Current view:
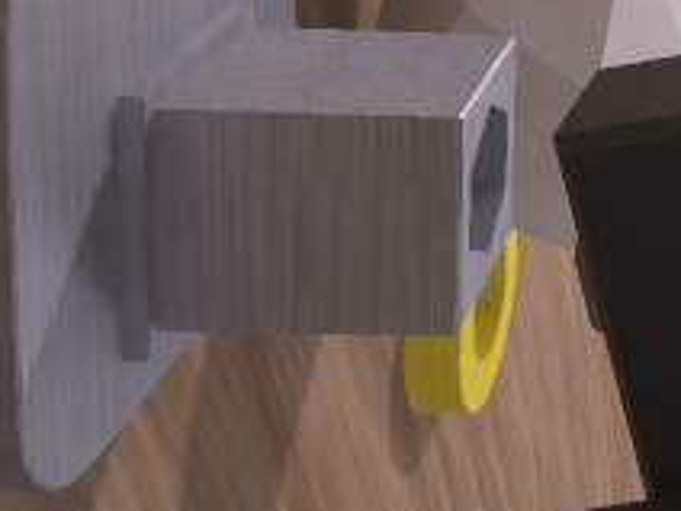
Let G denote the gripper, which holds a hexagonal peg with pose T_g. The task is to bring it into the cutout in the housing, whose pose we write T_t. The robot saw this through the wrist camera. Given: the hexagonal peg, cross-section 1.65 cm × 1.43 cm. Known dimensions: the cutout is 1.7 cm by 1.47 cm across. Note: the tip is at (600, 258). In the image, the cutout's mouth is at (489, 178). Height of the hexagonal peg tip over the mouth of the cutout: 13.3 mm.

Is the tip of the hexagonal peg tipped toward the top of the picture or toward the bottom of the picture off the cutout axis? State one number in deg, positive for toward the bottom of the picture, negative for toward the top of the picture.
10

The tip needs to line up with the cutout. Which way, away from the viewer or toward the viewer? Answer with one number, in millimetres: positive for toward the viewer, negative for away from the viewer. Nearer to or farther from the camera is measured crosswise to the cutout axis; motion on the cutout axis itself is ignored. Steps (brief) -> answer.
Tip at (600, 258), cutout at (489, 178)
Gap along the axis ≈ 13.3 mm
Pushed straight in, it lands at (467, 255)
Its miss has a component of 10.7 px toward the viewer
Scale that way ≈ 2.26 px/mm
Offset = 10.7 / 2.26 = 4.7 mm
So: -4.7

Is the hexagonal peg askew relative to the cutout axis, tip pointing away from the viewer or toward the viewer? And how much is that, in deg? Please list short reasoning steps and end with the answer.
If it were straight, the hexagonal peg would be seen about 81° from end-on
It's seen about 70° from end-on
Its tail end leans 81 - 70 = 11° toward the viewer, so its tip points away from the viewer
So: 11 degrees away

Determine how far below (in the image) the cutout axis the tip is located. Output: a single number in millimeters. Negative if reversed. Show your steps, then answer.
Tip at (600, 258), cutout at (489, 178)
Gap along the axis ≈ 13.3 mm
Pushed straight in, it lands at (467, 255)
Its miss has a component of 77.9 px toward the bottom of the picture
Scale that way ≈ 10.11 px/mm
Offset = 77.9 / 10.11 = 7.7 mm
So: 7.7

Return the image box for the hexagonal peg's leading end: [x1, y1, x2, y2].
[575, 195, 623, 324]
